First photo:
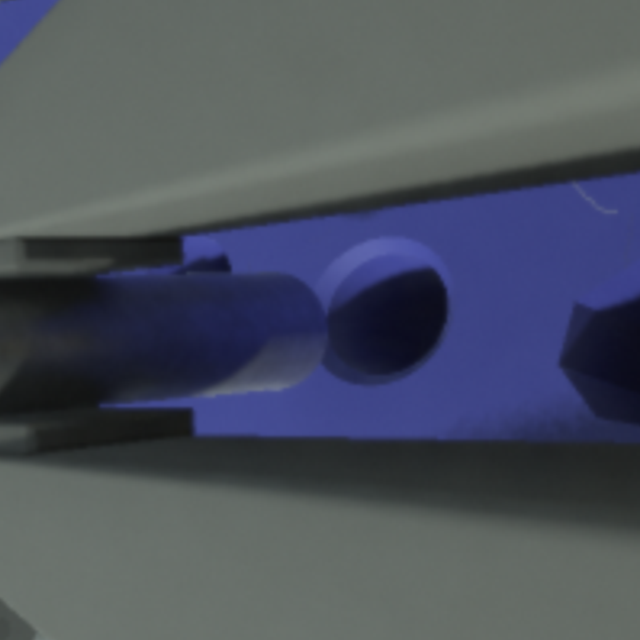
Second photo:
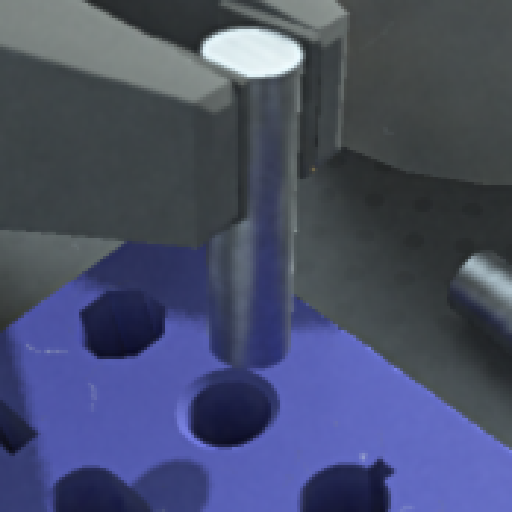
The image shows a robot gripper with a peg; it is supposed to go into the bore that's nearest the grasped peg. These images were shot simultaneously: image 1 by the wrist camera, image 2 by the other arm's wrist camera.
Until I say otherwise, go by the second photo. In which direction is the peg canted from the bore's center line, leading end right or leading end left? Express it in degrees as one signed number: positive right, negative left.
-10

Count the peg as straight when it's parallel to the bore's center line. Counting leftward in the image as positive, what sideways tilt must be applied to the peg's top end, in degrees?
10°

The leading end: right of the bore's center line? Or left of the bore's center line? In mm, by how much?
Right, 5 mm

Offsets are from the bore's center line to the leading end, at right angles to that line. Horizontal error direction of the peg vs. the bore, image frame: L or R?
R

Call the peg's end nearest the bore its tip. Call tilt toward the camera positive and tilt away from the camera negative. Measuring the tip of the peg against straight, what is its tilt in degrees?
+10°

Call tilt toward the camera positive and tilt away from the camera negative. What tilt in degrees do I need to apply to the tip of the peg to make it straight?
-10°

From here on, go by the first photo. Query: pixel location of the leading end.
[272, 330]

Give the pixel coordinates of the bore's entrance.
[376, 311]

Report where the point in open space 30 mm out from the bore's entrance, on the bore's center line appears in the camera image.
[168, 239]

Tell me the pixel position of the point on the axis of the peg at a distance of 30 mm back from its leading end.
[43, 344]

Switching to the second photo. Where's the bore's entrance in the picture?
[227, 408]

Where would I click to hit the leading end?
[249, 344]

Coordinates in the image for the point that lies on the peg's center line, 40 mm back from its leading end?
[252, 58]

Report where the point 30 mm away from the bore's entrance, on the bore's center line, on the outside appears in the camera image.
[192, 256]

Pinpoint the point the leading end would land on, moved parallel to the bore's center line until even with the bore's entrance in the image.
[260, 397]

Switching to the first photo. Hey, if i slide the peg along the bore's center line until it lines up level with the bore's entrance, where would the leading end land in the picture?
[345, 353]

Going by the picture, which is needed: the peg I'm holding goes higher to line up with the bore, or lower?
higher
